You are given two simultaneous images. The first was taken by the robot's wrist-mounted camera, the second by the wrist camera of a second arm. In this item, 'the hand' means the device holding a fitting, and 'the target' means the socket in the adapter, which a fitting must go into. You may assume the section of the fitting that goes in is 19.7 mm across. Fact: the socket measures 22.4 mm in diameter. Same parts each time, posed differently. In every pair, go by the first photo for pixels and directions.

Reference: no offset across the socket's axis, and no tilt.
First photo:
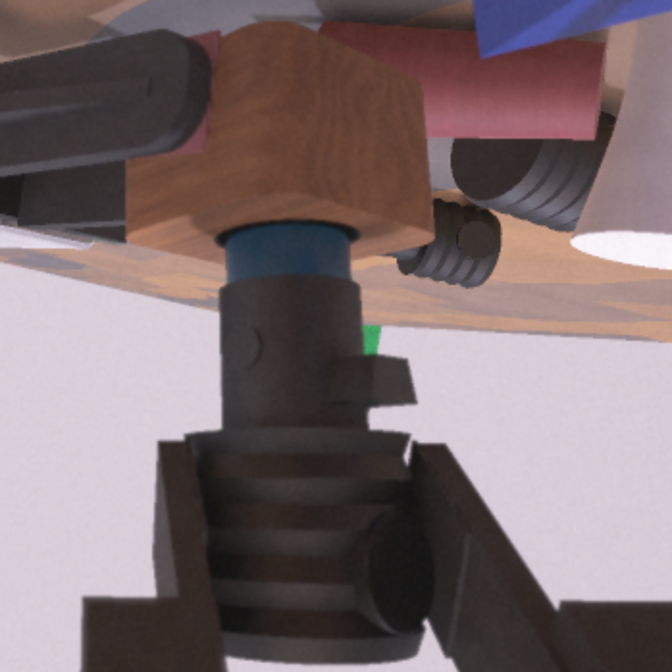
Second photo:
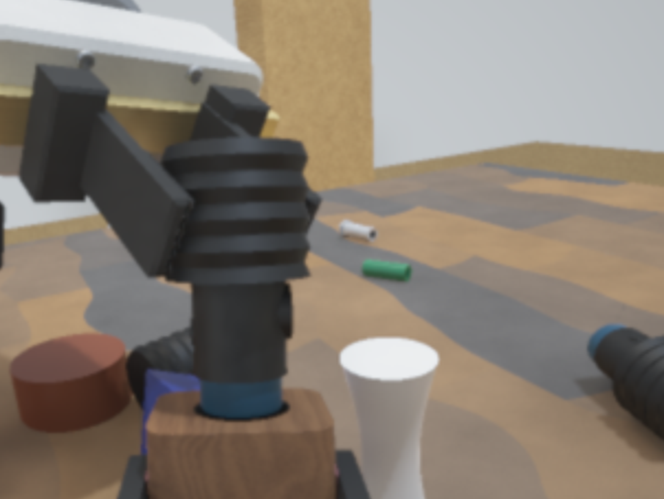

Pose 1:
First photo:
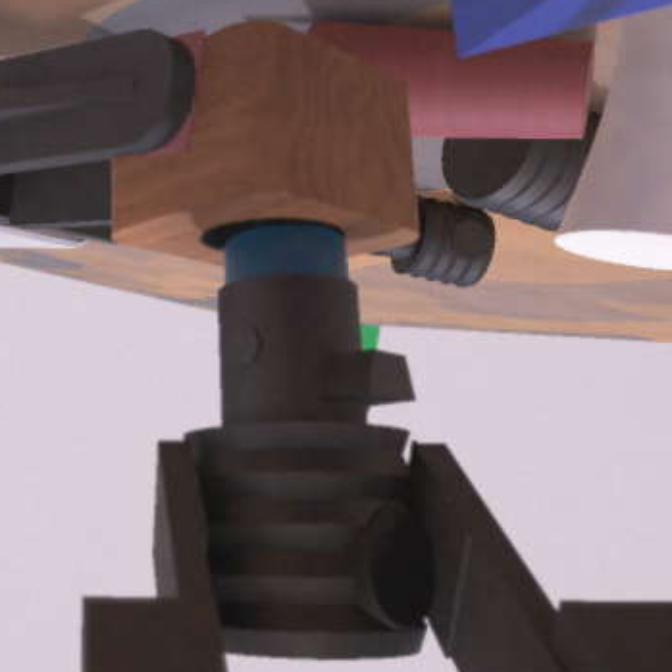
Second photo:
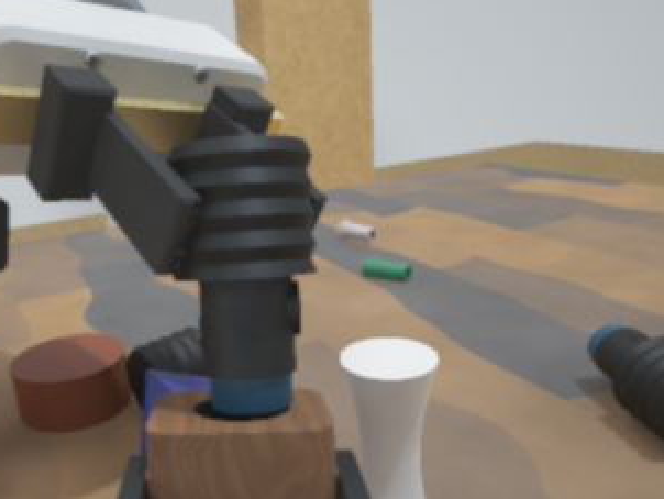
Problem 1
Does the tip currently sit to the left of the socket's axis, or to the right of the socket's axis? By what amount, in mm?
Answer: 2.0 mm right

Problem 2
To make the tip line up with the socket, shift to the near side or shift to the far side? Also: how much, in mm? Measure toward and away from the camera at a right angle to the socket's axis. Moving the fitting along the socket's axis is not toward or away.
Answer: 1.6 mm to the near side

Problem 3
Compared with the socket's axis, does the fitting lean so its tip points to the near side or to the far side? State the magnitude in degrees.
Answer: 2 deg to the far side

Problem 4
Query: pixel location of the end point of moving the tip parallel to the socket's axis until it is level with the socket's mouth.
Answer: x=283, y=239

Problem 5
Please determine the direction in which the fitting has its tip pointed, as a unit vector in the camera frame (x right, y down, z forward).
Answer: [0.01, -0.95, 0.31]

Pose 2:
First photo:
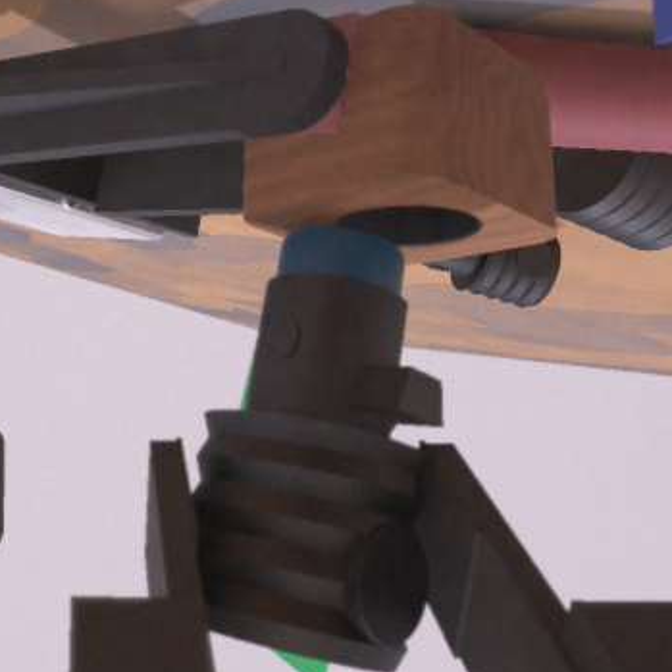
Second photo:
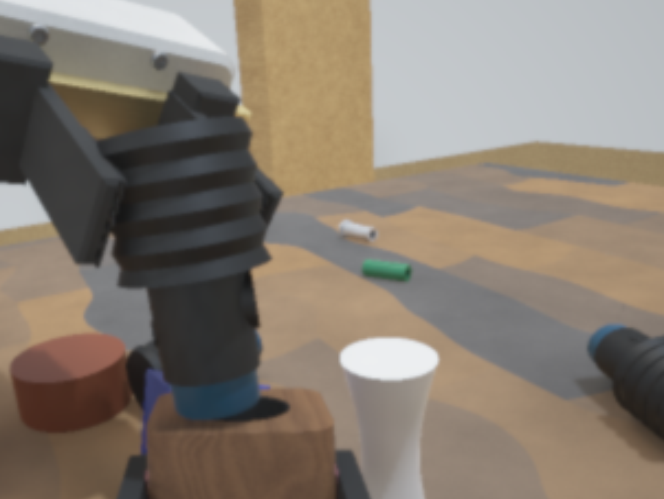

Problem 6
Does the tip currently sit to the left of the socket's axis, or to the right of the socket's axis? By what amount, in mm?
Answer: 9.6 mm left

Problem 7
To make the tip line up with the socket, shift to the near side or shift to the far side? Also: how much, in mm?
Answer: 0.3 mm to the near side

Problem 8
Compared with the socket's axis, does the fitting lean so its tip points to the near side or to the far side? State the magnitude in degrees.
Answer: 4 deg to the far side

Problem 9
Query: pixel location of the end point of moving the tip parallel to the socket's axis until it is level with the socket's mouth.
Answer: x=343, y=228

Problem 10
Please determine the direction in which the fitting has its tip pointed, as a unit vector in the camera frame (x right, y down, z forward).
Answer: [0.22, -0.93, 0.29]

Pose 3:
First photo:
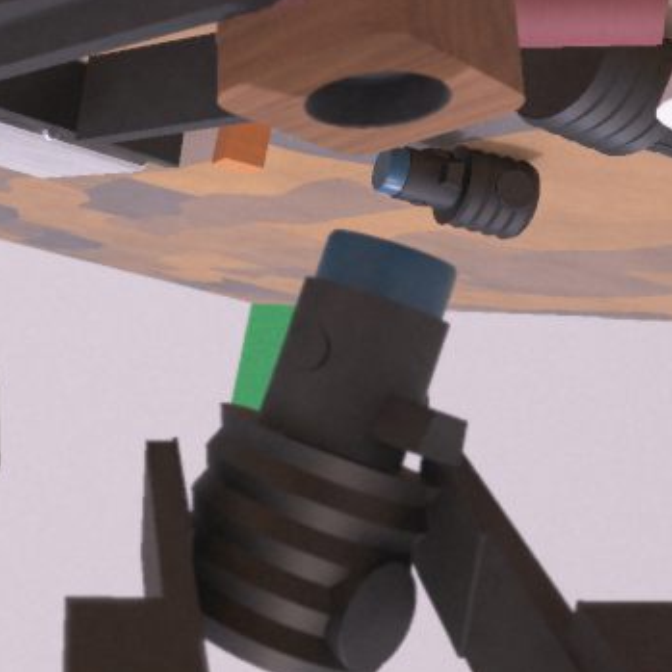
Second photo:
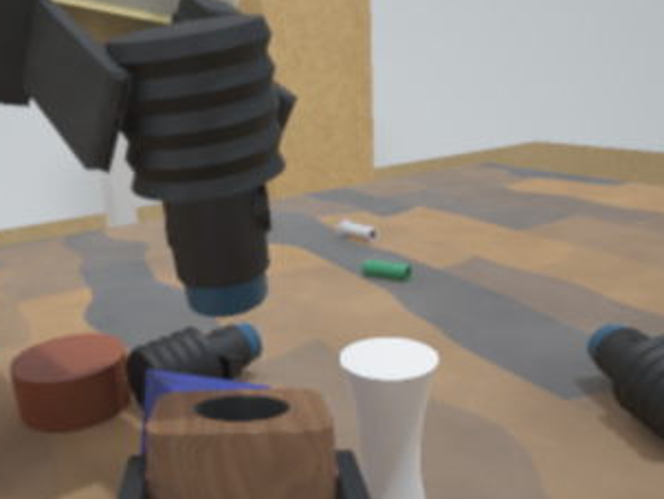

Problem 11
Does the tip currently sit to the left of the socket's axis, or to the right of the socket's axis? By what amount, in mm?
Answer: 1.4 mm right

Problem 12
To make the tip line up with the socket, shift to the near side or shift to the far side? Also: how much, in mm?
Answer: 3.9 mm to the far side

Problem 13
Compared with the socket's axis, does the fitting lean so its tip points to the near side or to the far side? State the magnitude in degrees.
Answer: 7 deg to the near side

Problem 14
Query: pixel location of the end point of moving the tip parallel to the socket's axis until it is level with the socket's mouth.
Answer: x=384, y=91

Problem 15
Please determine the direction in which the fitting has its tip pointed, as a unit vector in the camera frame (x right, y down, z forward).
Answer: [0.33, -0.94, 0.04]
